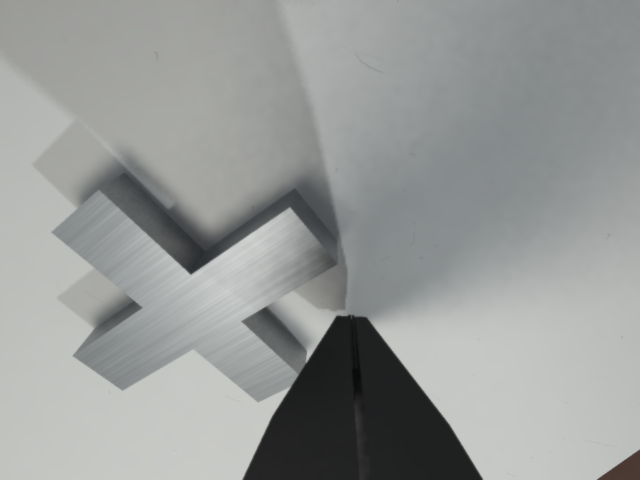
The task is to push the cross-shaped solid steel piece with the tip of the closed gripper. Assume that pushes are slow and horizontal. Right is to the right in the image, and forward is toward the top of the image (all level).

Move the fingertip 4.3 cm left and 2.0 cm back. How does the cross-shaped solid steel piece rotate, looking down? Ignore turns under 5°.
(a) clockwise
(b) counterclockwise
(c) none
a

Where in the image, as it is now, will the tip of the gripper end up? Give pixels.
(239, 365)

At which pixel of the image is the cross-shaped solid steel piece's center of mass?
(199, 300)

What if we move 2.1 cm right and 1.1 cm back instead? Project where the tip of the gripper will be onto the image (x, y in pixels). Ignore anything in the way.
(403, 355)

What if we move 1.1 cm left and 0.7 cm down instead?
(321, 318)

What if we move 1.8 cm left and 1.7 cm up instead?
(297, 366)

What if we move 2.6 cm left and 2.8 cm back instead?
(283, 381)

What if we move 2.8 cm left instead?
(274, 329)

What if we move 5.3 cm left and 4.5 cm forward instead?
(184, 220)
